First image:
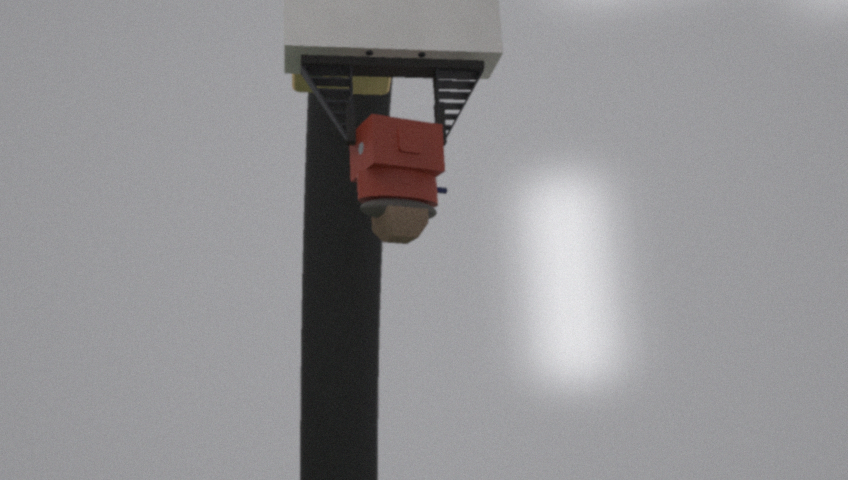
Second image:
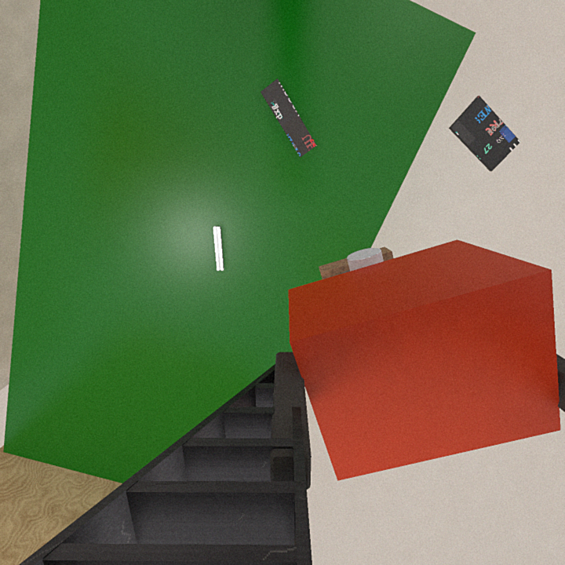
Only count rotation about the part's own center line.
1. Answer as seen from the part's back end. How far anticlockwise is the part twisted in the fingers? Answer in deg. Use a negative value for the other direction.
17

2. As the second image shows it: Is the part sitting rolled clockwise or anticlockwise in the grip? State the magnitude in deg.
Anticlockwise, 17°

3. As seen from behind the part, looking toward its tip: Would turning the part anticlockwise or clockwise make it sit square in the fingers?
Clockwise

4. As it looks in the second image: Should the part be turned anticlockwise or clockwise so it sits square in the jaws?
Clockwise
